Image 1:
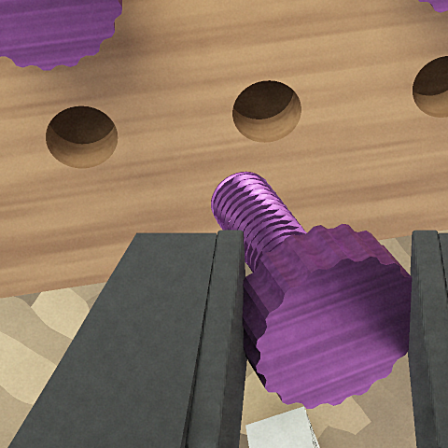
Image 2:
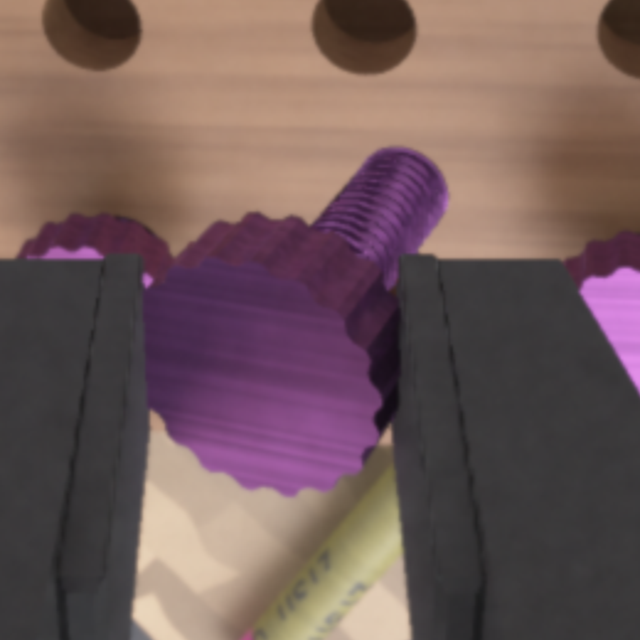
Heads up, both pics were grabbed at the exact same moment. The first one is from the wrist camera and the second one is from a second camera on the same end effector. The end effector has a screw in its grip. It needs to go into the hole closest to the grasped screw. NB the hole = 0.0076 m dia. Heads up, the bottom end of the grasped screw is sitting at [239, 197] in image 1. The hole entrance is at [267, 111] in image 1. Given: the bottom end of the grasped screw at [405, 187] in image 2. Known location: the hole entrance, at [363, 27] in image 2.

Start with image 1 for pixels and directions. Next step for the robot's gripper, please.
Swing the screw's tail end 14° left and 3° toward the camera, pivoting on its tip. Shift the screw 5 mm right and 2 mm away from the camera. Then guide it straight in.
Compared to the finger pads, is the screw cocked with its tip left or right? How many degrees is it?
Left, 25°
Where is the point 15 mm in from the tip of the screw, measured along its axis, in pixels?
[303, 284]
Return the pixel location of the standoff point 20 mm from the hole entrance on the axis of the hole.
[294, 207]
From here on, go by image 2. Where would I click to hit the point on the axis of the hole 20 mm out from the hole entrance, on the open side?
[322, 162]
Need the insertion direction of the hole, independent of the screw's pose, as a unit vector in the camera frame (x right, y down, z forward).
[0.17, -0.49, 0.86]
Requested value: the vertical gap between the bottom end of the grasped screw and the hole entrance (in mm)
20 mm
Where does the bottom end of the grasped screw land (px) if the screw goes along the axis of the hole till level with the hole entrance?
[434, 50]
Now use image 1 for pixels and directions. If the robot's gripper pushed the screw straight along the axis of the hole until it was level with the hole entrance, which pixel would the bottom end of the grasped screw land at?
[219, 104]
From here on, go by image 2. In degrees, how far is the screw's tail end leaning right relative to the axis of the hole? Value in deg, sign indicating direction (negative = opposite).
-15
